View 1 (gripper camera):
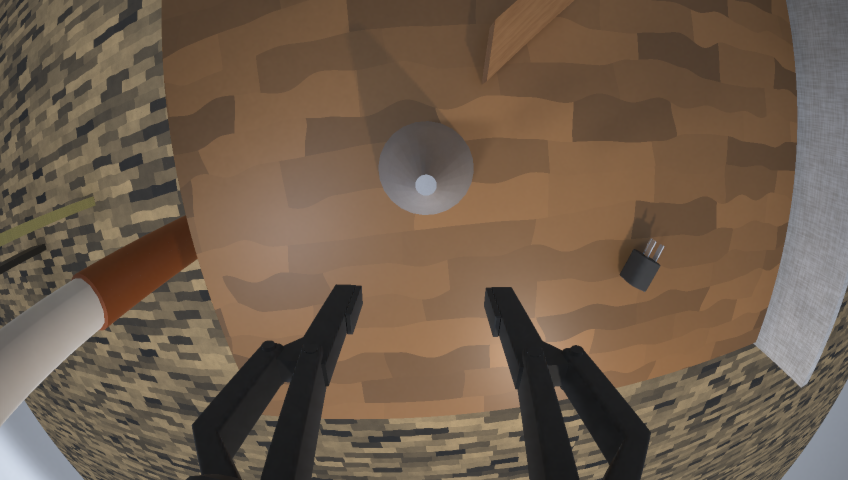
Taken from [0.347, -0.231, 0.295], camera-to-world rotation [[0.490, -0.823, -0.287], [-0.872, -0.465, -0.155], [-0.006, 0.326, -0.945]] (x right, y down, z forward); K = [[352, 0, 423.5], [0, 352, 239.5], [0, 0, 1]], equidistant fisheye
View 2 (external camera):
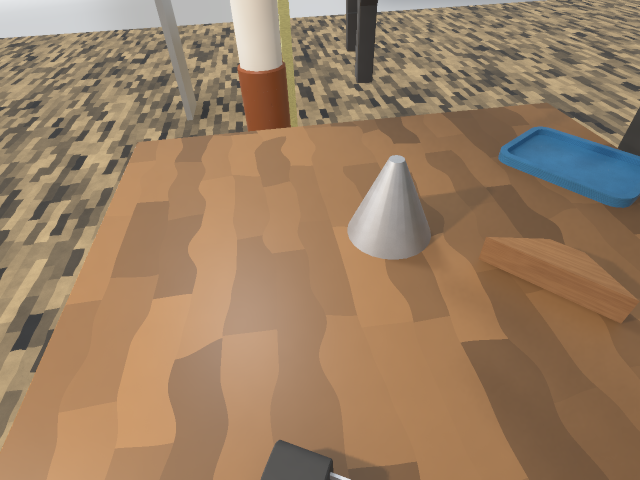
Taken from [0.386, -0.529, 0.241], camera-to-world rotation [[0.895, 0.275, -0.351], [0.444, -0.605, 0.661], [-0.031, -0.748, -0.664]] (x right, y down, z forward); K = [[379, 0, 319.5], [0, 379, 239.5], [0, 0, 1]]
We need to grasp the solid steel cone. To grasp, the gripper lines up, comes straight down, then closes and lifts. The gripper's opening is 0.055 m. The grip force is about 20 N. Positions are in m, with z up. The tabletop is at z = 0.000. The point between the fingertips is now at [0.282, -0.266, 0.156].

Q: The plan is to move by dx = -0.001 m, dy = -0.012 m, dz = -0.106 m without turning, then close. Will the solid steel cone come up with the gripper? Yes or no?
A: No

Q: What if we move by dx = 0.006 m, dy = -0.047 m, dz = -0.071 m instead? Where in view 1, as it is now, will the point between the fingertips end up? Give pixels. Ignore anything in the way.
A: [491, 269]

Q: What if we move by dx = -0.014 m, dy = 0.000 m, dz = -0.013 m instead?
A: [409, 306]
